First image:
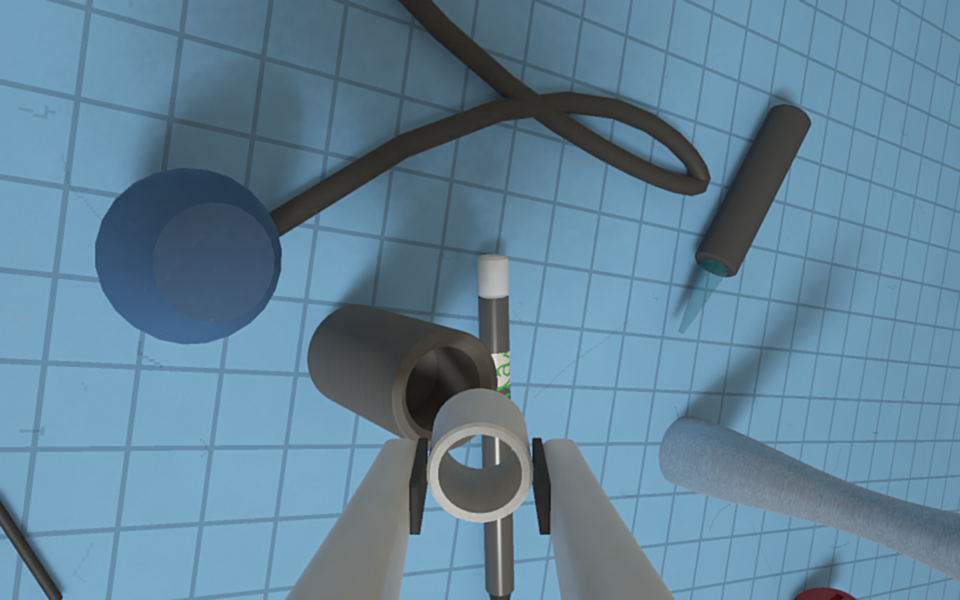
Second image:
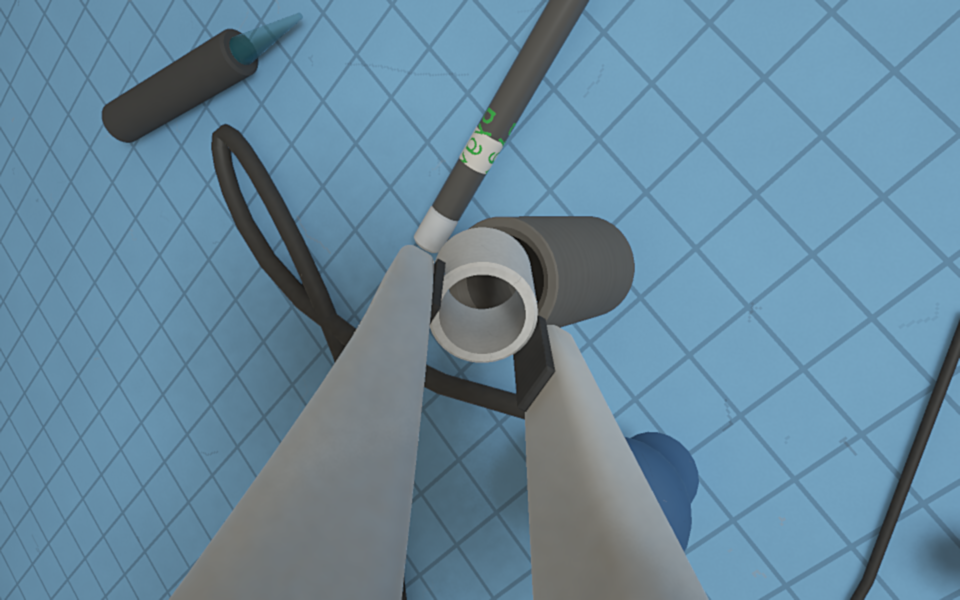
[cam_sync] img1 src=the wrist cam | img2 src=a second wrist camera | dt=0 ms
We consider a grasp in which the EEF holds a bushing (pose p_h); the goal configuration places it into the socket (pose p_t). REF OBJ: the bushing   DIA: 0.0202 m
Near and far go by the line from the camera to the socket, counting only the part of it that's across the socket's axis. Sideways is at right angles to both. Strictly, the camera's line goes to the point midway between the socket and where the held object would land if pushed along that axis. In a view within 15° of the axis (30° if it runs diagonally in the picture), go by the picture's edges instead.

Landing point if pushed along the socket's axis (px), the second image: (520, 269)
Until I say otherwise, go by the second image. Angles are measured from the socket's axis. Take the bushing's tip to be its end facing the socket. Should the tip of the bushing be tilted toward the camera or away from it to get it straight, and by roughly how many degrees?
Toward the camera, 27.6°
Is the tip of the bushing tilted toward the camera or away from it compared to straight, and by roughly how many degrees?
Away from the camera, 27.6°
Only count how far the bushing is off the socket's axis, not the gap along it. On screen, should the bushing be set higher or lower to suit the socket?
lower
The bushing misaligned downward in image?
No
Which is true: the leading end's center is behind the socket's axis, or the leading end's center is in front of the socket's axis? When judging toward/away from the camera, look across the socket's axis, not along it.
In front
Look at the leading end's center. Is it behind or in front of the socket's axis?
In front
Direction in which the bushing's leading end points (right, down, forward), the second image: [0.00, -0.39, 0.92]
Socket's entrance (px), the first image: (448, 391)
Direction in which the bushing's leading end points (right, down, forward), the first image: [0.00, -0.20, 0.98]
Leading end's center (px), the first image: (480, 433)
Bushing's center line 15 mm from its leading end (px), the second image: (482, 302)
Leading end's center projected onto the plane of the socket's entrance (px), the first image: (438, 415)
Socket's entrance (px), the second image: (500, 279)
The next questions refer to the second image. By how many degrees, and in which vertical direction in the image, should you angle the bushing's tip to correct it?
20.9° down
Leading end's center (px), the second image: (482, 274)
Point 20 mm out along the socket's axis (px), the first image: (497, 410)
